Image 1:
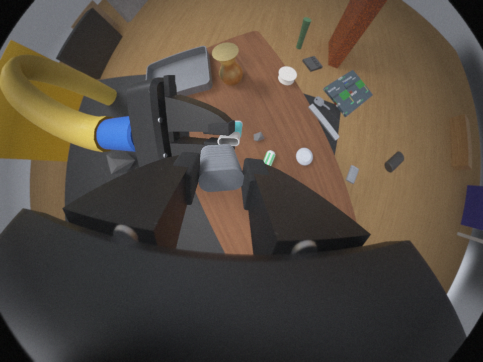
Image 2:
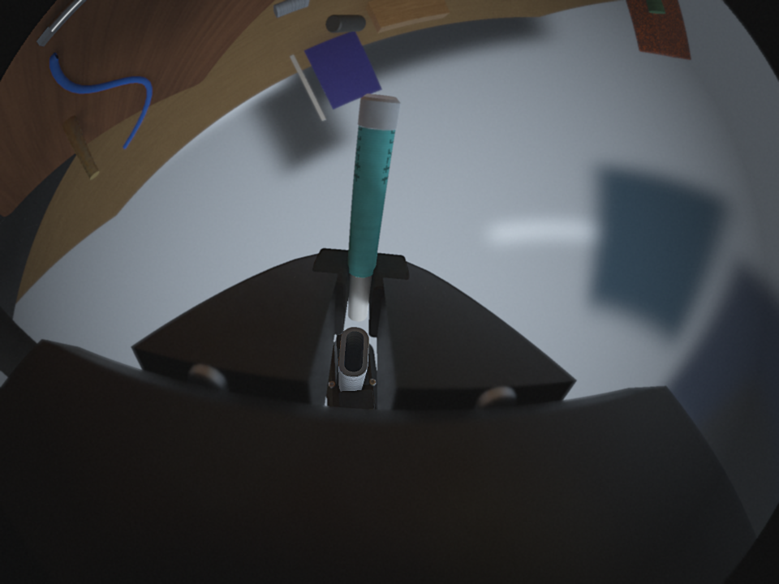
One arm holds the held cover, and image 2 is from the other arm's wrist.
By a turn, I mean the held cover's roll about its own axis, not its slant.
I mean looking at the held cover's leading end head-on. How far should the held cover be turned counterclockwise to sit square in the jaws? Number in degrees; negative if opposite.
+8
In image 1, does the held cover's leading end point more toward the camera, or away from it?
Away
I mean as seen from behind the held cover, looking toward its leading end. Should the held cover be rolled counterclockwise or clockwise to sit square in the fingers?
Clockwise
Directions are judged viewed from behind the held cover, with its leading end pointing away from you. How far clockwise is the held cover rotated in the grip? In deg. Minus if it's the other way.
-8
